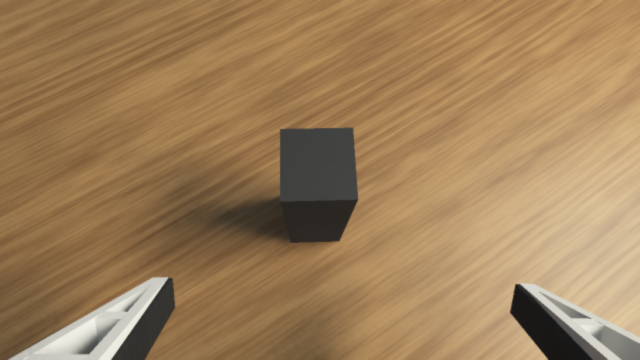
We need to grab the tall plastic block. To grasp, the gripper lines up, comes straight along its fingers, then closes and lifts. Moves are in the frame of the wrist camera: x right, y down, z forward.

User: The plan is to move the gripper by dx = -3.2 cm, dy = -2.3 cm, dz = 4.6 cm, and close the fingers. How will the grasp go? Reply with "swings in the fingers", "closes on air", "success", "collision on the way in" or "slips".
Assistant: success
